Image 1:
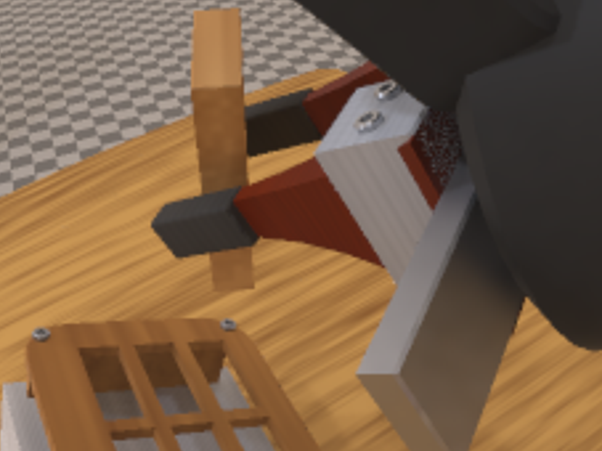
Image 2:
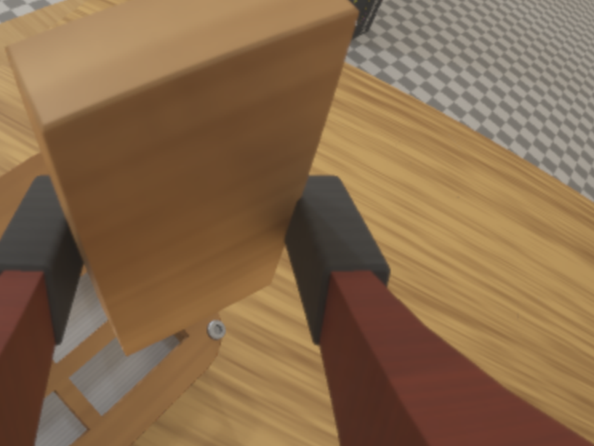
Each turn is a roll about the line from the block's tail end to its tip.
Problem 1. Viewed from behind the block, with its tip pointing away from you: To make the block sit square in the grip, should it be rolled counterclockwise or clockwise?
clockwise

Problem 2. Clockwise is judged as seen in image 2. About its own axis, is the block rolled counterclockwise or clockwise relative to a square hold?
counterclockwise
